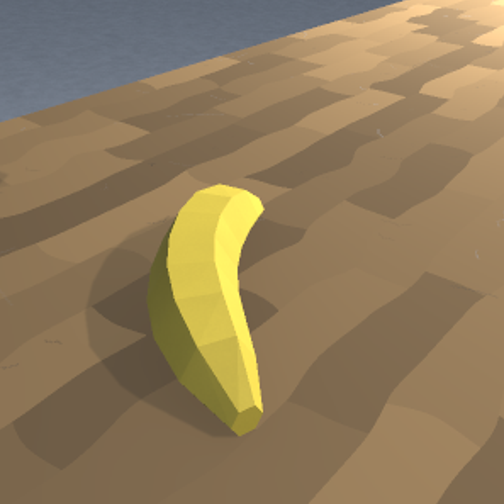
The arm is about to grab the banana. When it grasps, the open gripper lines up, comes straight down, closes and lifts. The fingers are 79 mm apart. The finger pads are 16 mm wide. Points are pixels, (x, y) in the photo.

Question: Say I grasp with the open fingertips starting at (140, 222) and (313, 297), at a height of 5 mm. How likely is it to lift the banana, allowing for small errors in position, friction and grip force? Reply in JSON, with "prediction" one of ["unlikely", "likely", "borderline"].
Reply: {"prediction": "likely"}
